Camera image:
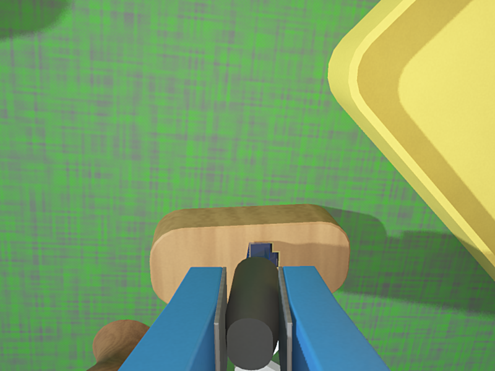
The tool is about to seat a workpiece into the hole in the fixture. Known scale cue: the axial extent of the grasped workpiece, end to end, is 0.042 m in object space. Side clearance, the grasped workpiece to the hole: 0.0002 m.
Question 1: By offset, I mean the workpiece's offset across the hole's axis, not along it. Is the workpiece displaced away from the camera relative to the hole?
No

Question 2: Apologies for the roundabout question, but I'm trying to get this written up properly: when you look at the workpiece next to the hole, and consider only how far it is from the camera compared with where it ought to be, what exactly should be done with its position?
Move it farther from the camera

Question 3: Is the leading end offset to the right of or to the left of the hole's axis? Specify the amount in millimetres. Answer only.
0 mm

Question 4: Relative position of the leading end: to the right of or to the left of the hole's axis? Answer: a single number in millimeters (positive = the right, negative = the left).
0

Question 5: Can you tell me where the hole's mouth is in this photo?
(261, 260)

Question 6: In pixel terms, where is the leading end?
(259, 258)

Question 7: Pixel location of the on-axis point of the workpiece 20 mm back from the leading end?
(255, 292)

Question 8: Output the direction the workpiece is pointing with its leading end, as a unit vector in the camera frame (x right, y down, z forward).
[0.08, -0.30, 0.95]

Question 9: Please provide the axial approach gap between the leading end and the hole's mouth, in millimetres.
2

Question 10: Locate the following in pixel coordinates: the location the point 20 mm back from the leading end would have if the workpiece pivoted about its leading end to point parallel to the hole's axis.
(270, 292)

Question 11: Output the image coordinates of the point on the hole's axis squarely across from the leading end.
(262, 263)

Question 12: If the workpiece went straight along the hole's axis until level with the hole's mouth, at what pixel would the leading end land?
(258, 255)
